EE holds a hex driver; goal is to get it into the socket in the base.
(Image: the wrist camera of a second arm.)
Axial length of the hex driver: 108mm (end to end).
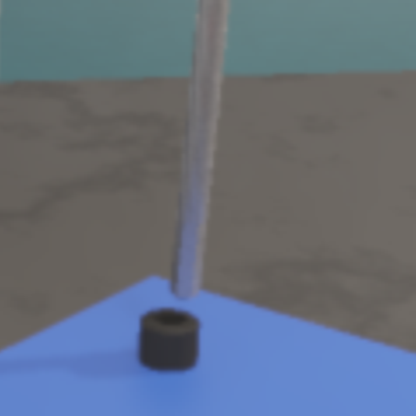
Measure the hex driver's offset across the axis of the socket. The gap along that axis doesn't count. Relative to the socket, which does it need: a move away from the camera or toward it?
toward

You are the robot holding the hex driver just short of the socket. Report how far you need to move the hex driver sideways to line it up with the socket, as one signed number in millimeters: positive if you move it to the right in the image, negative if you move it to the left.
-1.6 mm

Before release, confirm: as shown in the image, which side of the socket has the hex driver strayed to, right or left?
Right

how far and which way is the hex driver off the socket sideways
1.6 mm right

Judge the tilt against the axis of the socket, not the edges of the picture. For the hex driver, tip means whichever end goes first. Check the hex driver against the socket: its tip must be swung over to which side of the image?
Right

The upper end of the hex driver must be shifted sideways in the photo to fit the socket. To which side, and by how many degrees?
Left, 2°
